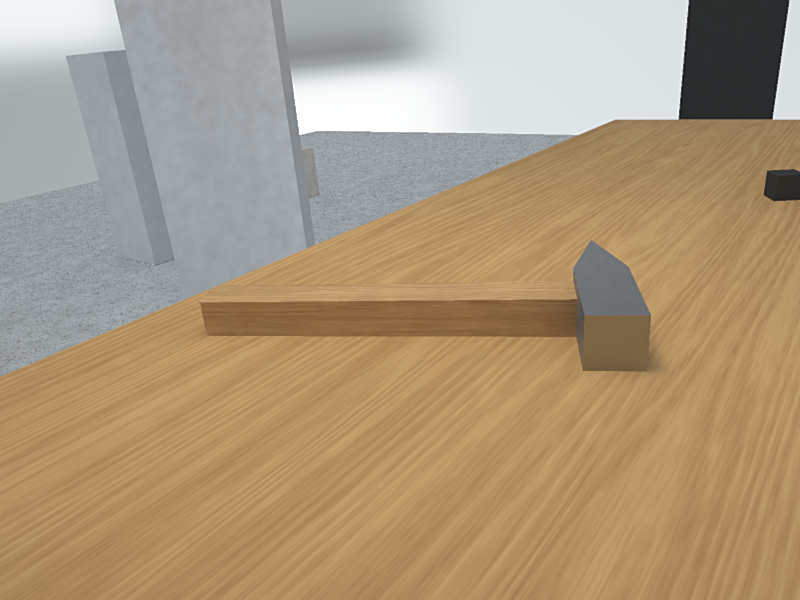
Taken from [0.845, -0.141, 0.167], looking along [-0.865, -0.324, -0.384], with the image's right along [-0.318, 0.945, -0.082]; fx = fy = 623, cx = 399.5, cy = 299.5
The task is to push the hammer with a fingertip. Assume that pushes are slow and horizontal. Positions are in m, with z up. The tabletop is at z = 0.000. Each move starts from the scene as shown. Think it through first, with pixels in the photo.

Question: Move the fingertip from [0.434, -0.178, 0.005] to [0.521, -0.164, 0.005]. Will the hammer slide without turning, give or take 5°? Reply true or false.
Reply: Center of mass: [577, 305]
Path: [557, 281] to [567, 338]
Looking along the push, its line passes 0.007 m right of the center of mass.
Pushing on the right turns it counterclockwise.
Answer: false

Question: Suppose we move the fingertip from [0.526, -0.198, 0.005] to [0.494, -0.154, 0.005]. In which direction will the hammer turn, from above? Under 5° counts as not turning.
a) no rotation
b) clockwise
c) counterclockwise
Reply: Center of mass: [577, 305]
Path: [506, 338] to [589, 319]
Looking along the push, its line passes 0.001 m right of the center of mass.
The fingertip meets that side 63° from head-on, so it slides along it, and the force ends up left of the center of mass.
That turns it clockwise.
Answer: b

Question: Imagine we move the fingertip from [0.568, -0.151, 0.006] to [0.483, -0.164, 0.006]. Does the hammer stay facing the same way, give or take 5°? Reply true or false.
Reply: Center of mass: [577, 305]
Path: [588, 380] to [573, 309]
Looking along the push, its line passes 0.001 m left of the center of mass.
That leaves almost no lever to turn it.
Answer: true

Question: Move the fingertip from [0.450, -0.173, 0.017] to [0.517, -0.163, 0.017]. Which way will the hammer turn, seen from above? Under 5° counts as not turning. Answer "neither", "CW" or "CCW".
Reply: Center of mass: [577, 305]
Path: [562, 273] to [570, 316]
Looking along the push, its line passes 0.005 m right of the center of mass.
Pushing on the right turns it counterclockwise.
Answer: CCW

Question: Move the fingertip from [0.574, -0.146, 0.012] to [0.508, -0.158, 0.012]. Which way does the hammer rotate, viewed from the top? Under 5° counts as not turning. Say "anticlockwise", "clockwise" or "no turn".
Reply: Center of mass: [577, 305]
Path: [598, 376] to [580, 317]
Looking along the push, its line passes 0.001 m right of the center of mass.
That leaves almost no lever to turn it.
Answer: no turn
